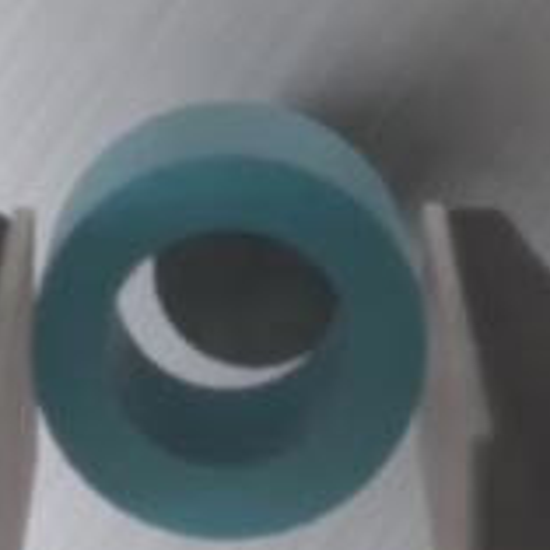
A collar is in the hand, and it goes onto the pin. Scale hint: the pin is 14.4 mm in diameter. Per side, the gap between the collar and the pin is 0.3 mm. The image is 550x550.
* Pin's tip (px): (255, 264)
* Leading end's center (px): (228, 278)
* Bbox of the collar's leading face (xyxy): [46, 100, 410, 453]
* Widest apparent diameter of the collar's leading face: 364 px
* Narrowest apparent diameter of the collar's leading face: 352 px
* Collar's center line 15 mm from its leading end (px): (228, 345)

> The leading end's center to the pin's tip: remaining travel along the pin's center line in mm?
Can't tell exactly when looking along the axis: probably 1 to 21 mm. A look from the side would help.
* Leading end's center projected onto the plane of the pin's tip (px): (231, 265)

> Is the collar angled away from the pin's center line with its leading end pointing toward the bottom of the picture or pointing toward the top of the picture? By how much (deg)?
Up, 10 degrees
